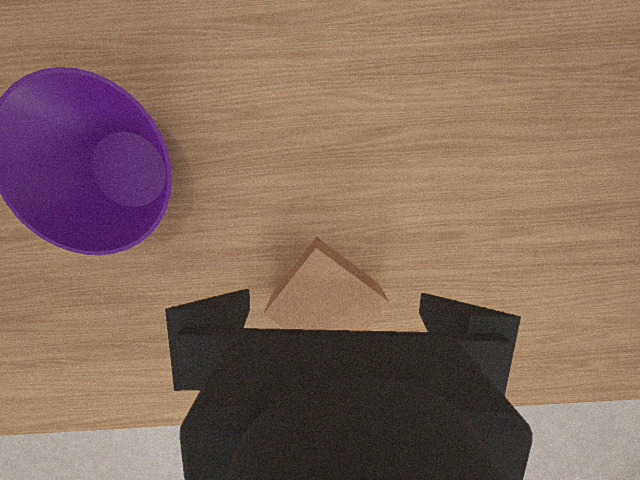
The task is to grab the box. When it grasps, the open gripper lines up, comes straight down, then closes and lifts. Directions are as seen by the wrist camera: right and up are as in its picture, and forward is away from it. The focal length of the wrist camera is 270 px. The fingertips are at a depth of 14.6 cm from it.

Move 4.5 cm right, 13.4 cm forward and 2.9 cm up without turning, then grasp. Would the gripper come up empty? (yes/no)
yes

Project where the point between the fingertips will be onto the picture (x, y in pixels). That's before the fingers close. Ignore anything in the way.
(371, 243)

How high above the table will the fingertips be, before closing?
1.5 cm

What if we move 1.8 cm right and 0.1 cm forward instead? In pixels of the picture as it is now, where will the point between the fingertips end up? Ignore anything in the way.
(367, 300)

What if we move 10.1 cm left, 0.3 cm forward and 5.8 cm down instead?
(152, 403)

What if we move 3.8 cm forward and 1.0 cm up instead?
(331, 273)

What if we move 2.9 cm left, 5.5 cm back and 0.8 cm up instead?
(259, 314)
